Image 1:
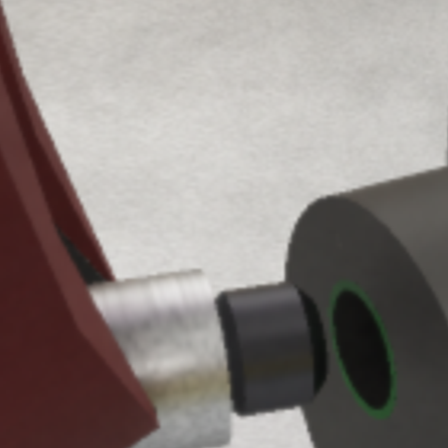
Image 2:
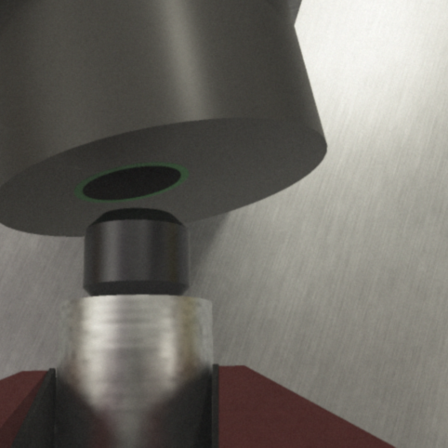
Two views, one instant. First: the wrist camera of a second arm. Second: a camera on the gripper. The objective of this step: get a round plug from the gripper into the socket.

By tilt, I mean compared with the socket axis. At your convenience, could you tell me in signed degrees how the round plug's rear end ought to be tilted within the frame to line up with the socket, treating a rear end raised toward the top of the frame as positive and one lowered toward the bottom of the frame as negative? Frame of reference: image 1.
-8°

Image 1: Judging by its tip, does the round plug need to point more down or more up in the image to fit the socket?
up

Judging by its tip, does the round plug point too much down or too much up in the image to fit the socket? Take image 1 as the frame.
down

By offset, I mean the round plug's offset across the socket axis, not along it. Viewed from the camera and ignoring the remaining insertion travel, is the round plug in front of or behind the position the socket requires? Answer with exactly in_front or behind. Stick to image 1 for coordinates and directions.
in_front

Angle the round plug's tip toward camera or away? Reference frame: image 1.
away

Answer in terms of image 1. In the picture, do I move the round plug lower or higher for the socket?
Move it lower in the picture.

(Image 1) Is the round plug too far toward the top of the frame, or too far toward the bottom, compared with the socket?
Too far toward the top
